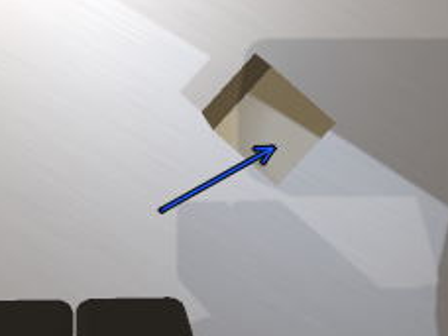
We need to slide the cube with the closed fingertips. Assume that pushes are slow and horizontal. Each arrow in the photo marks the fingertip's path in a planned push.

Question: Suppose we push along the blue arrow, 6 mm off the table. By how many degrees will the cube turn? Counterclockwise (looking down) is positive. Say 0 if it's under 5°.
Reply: 43
